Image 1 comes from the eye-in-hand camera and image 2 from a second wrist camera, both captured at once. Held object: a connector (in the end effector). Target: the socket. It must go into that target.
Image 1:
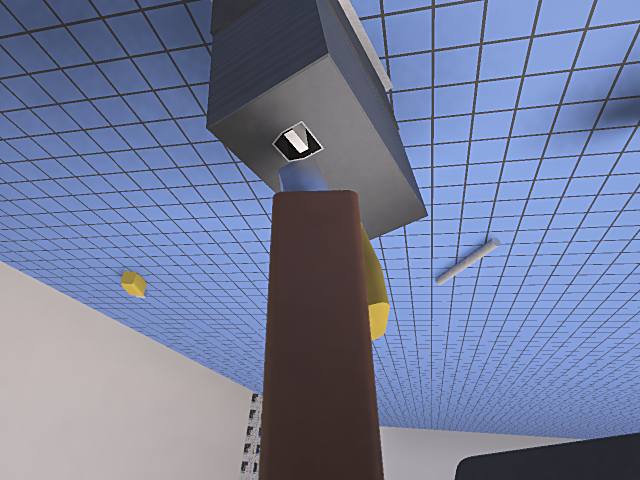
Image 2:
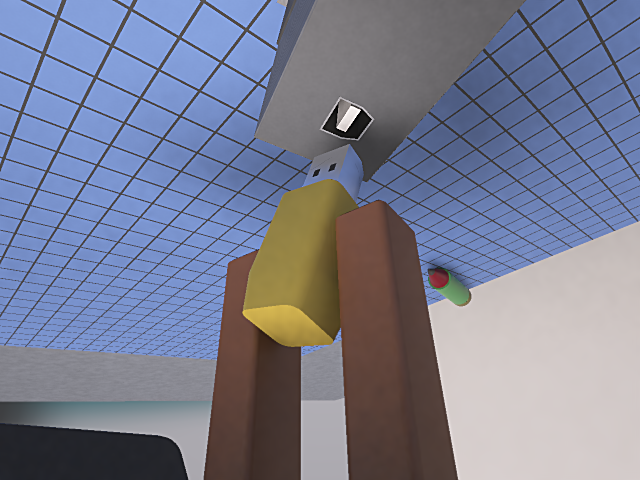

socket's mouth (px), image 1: (296, 144)
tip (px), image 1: (297, 176)
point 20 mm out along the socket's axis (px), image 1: (305, 216)
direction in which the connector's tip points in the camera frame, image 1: [-0.26, -0.71, 0.66]
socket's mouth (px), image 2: (348, 121)
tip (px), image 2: (342, 163)
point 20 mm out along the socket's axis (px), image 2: (342, 197)
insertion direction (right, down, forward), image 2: [0.09, -0.81, 0.58]
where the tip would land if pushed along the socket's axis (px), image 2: (344, 126)
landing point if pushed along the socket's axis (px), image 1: (293, 140)
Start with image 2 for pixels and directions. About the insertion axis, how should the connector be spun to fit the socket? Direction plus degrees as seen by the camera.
CCW 30°
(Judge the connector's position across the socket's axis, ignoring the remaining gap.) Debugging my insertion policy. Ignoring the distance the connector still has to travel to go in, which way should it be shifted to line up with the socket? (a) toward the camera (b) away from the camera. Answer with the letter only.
a
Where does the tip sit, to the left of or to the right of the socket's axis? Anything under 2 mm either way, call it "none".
none
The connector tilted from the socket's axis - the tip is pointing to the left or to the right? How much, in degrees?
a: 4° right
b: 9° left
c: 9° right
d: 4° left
c
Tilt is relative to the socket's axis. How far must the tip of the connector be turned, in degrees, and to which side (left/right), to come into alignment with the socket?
9 degrees, left
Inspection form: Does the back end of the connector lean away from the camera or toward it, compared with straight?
The back end leans 3° toward the camera.
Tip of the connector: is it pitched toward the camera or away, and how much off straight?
Away, 3°
